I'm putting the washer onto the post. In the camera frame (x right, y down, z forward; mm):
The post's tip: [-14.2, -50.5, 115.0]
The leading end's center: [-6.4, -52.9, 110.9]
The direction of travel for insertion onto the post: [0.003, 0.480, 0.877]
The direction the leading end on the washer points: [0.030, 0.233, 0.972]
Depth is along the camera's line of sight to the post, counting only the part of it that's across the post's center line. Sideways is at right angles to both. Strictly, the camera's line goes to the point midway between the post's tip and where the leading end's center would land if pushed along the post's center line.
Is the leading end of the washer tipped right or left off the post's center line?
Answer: Right
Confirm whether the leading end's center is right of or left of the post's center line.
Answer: Right
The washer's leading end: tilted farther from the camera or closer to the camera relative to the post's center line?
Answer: Farther
